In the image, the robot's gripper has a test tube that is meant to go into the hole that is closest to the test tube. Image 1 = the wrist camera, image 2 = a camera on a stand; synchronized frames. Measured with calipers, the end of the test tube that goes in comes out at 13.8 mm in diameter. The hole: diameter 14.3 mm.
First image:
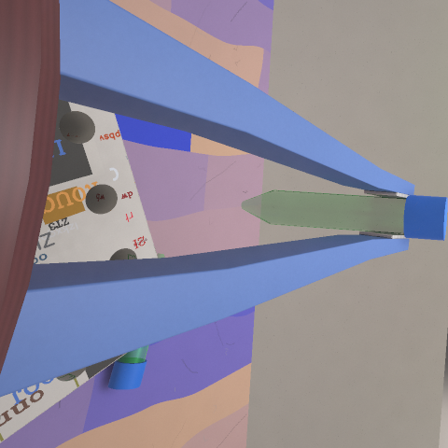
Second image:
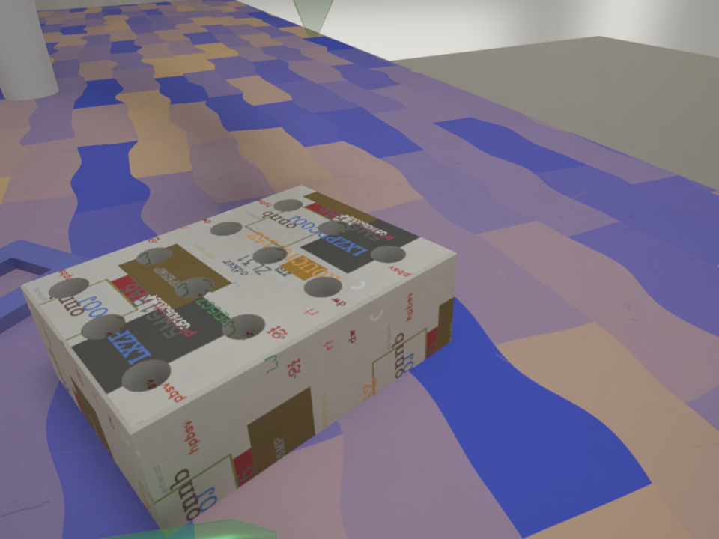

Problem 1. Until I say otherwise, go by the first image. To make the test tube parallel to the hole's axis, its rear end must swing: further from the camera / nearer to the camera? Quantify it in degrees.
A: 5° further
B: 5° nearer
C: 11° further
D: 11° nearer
D

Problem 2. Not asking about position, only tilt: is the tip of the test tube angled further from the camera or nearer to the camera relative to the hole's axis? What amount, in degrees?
11° nearer

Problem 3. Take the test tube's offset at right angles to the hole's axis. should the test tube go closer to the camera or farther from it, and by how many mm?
farther from the camera, 5.2 mm

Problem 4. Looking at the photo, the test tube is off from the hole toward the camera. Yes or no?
Yes

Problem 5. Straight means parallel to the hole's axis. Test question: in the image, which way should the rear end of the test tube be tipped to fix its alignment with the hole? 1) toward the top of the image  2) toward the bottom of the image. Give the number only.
2

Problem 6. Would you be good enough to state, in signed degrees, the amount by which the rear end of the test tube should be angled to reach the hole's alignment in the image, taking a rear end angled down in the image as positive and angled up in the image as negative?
+2°
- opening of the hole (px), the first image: (102, 199)
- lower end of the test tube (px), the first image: (243, 205)
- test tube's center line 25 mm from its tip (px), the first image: (303, 209)
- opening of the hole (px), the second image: (322, 286)
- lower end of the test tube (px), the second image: (312, 34)
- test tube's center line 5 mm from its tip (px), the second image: (312, 17)
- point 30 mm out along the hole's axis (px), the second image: (317, 213)
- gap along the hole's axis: 85.9 mm
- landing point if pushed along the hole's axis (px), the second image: (330, 277)
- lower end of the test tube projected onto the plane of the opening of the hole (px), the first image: (91, 189)

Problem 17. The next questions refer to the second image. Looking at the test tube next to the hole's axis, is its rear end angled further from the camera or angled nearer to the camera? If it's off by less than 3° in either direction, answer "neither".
nearer

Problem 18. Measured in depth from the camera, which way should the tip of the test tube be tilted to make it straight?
Toward the camera
